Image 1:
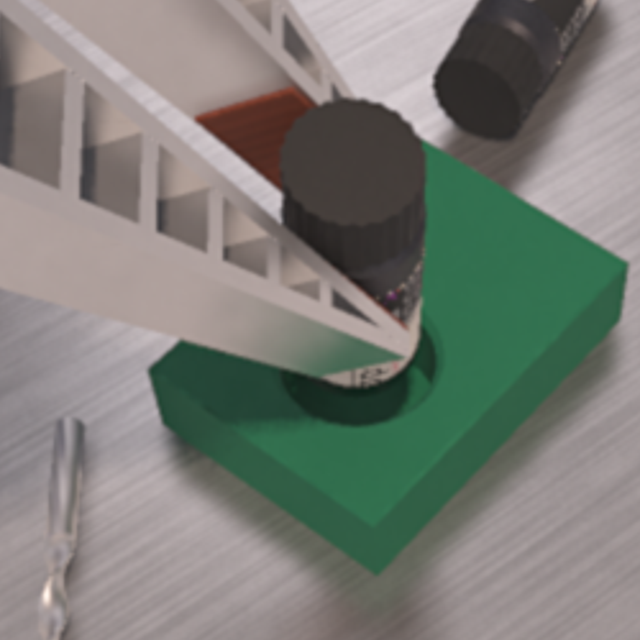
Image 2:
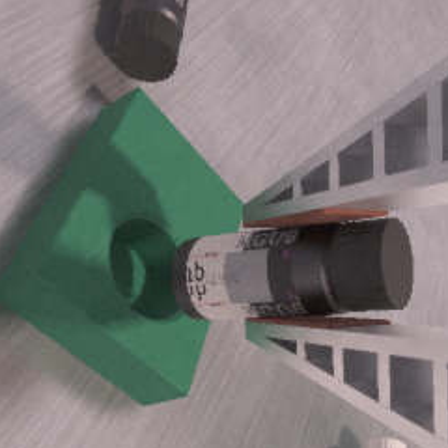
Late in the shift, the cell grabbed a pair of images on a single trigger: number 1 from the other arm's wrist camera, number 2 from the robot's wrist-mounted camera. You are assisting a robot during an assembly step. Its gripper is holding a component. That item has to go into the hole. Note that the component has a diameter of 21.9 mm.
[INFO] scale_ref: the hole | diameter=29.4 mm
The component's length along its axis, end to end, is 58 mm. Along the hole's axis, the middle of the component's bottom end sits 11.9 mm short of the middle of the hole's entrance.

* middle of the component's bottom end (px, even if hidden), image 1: (355, 345)
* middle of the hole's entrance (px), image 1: (357, 356)
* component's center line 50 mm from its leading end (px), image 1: (353, 191)
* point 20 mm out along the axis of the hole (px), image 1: (351, 284)
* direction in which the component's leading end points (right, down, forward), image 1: [-0.08, 0.28, 0.96]
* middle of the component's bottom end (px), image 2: (191, 279)
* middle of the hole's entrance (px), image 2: (154, 266)
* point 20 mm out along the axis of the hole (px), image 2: (207, 245)
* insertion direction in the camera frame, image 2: [-0.81, 0.26, 0.53]
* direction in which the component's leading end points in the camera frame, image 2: [-0.86, 0.06, 0.50]
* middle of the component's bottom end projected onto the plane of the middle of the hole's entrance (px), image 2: (160, 290)
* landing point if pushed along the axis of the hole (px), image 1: (358, 386)
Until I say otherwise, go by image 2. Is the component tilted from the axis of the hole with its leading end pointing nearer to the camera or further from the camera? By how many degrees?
0°
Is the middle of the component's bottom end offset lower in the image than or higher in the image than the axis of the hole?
lower
